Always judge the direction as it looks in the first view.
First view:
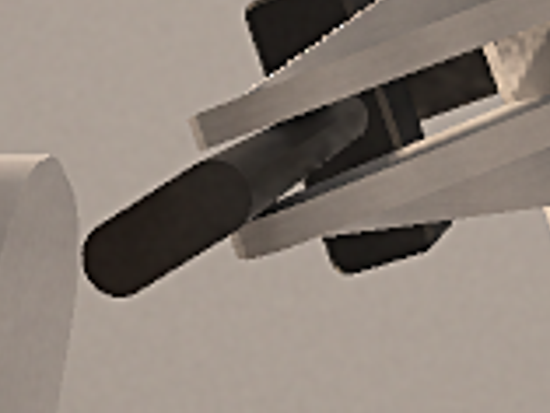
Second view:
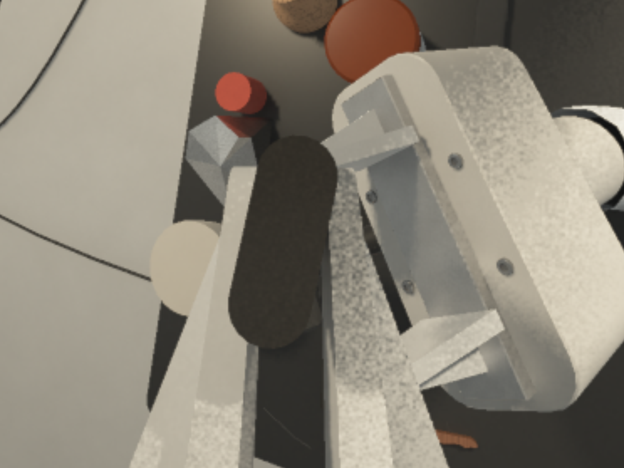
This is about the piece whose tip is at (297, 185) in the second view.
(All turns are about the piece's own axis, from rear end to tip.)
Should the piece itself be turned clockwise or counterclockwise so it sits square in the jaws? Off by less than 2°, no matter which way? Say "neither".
Clockwise

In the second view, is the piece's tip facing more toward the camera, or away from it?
Away

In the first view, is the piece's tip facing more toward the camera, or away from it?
Toward
